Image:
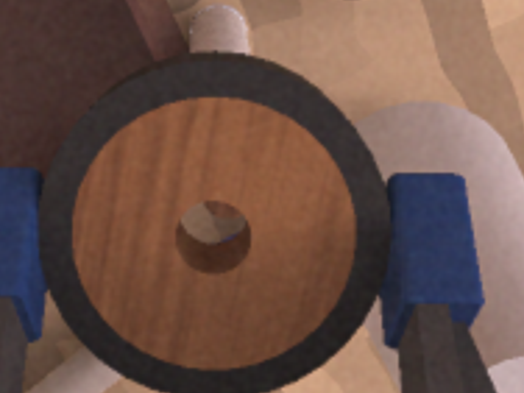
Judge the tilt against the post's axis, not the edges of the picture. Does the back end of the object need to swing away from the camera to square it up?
Yes
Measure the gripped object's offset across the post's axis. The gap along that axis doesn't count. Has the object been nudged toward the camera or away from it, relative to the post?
Toward it
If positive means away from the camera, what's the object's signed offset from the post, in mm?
-12.8 mm
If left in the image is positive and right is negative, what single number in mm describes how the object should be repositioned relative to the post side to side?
-2.4 mm
